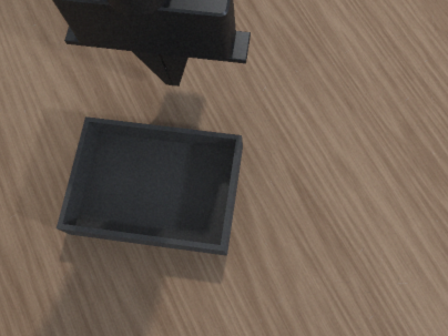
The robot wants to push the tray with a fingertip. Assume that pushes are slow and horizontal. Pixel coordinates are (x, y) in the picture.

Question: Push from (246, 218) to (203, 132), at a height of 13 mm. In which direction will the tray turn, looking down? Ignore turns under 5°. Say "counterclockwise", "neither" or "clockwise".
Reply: counterclockwise
